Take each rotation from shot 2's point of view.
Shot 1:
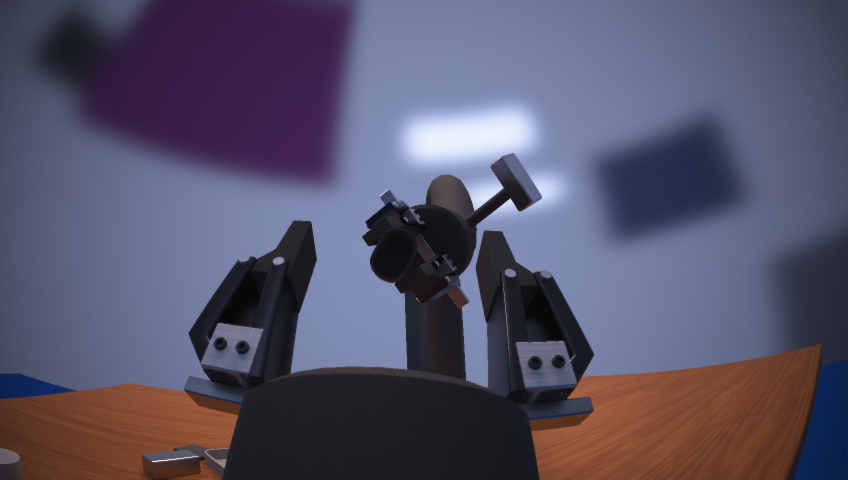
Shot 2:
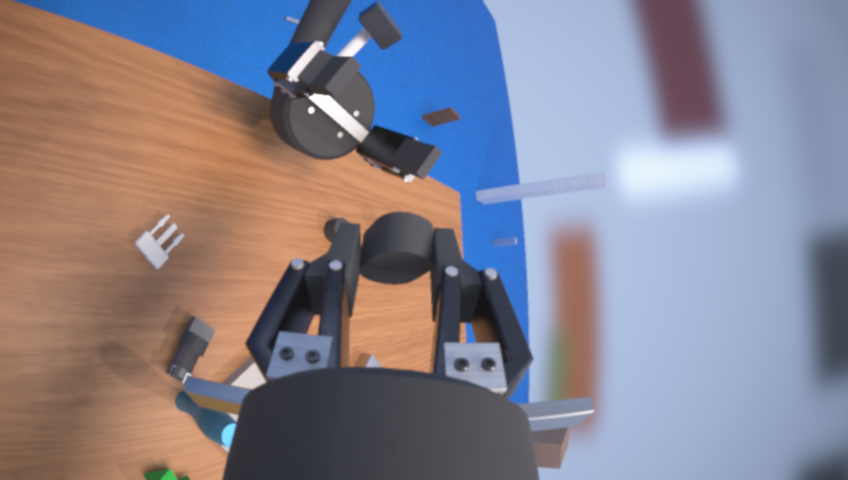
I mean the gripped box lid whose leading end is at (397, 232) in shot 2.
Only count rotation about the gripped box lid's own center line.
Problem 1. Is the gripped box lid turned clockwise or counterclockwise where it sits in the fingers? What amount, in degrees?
28 deg clockwise
